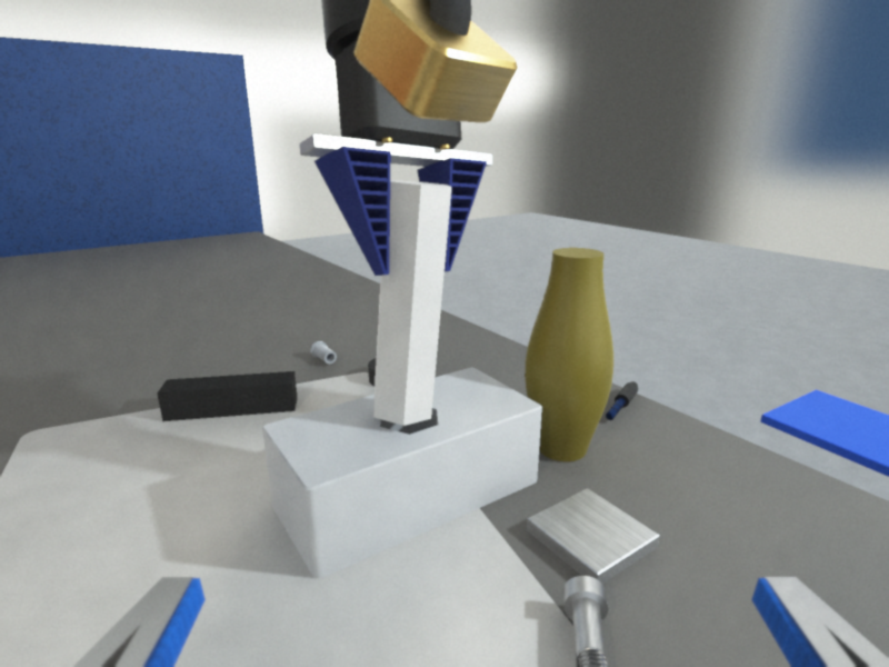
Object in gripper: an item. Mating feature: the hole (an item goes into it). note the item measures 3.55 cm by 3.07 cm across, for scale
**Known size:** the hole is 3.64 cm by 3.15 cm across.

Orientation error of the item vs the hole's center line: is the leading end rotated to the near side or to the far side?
near side

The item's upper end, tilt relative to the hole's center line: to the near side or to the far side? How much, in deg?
2.9° to the far side

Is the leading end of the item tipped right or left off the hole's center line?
left

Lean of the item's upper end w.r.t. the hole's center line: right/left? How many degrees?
5.3° right

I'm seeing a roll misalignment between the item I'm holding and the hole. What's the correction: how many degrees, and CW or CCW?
3.7° CW

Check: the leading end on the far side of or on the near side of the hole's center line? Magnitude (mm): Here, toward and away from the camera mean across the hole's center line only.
0 mm
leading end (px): [401, 410]
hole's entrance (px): [409, 417]
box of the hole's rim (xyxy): [380, 403, 438, 433]
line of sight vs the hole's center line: 61.2°
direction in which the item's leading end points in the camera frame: [-0.09, 0.95, 0.29]
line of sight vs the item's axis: 64.9°
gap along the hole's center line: 4 mm
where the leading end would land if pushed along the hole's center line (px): [402, 417]
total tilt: 6.1°
